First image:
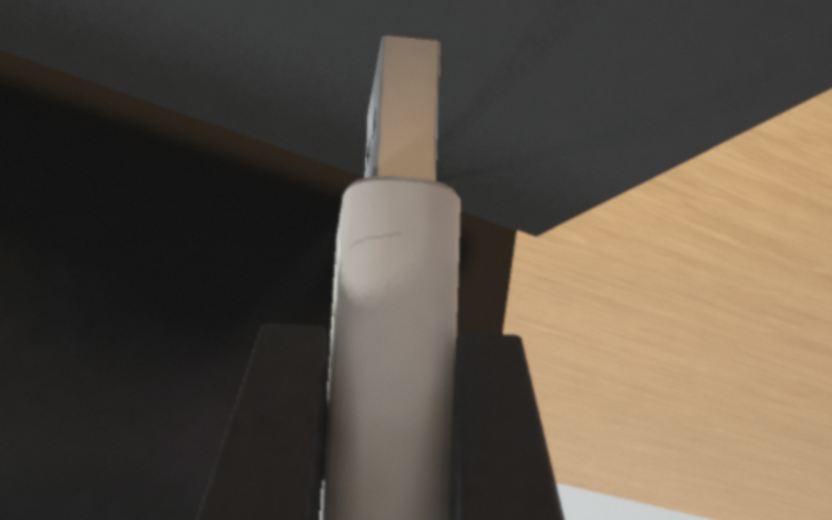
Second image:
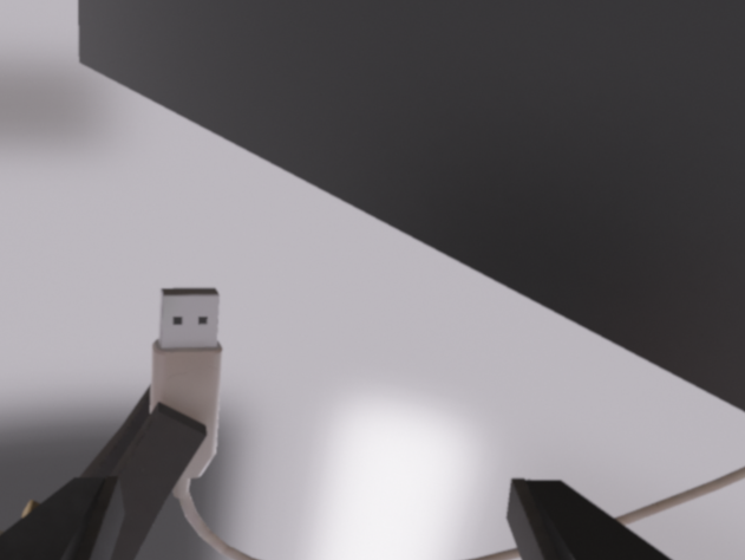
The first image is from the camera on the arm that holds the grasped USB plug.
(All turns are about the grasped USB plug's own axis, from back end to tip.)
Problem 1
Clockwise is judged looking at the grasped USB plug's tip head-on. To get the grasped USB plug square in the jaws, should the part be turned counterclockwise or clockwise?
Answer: clockwise

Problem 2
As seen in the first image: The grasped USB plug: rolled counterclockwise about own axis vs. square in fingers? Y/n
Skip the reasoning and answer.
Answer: no
